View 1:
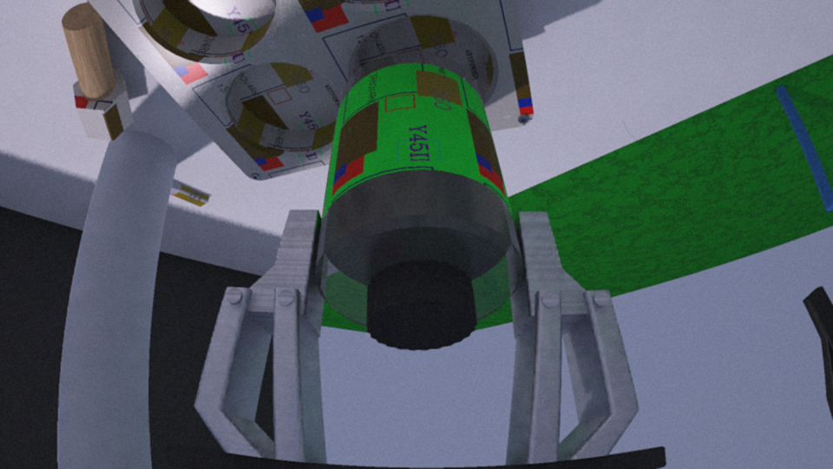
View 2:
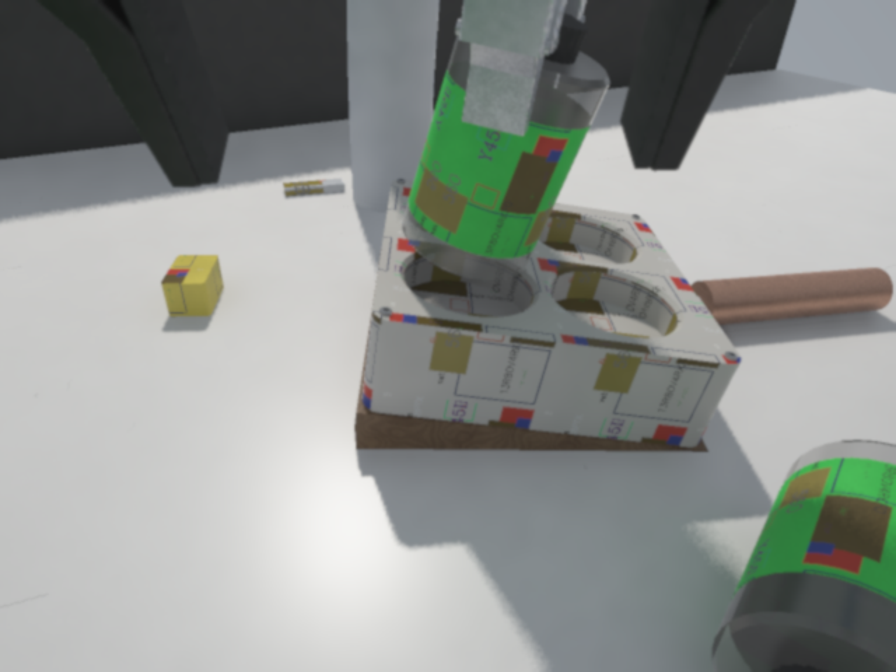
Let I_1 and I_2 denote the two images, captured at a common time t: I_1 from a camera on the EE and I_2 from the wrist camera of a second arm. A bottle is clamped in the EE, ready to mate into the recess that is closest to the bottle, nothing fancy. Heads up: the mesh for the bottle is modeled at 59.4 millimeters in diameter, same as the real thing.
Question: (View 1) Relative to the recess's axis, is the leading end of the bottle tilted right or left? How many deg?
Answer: 3° left
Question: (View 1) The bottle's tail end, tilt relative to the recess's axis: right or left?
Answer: right
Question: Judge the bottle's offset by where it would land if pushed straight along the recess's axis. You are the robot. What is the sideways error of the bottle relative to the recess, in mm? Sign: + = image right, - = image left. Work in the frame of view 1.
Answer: -5.2 mm
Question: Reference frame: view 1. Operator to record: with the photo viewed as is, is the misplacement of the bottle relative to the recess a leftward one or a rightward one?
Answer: Leftward
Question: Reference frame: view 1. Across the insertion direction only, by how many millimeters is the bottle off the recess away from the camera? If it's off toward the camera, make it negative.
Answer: +6.7 mm
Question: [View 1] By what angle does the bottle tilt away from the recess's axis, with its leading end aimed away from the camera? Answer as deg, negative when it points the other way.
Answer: +9
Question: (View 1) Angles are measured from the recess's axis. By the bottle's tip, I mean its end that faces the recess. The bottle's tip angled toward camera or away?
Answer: away
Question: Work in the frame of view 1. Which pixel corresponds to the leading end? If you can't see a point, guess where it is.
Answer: (410, 110)
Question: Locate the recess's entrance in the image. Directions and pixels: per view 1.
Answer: (423, 77)
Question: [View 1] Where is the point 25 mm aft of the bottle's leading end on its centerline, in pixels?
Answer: (412, 148)
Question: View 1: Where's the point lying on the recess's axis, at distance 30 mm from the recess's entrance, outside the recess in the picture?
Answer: (423, 126)
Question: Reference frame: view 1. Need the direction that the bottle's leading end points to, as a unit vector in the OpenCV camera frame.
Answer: [-0.04, -0.77, 0.63]
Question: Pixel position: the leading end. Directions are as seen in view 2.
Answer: (464, 243)
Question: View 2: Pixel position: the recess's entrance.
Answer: (470, 279)
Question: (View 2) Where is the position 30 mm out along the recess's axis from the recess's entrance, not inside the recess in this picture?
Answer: (482, 218)
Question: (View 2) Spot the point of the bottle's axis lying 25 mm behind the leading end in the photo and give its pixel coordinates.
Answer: (482, 195)
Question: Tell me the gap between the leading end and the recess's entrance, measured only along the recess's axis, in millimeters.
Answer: 13.9
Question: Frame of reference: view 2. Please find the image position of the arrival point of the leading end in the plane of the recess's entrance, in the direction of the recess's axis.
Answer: (459, 270)
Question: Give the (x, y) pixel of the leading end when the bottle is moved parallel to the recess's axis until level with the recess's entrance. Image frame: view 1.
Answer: (411, 88)
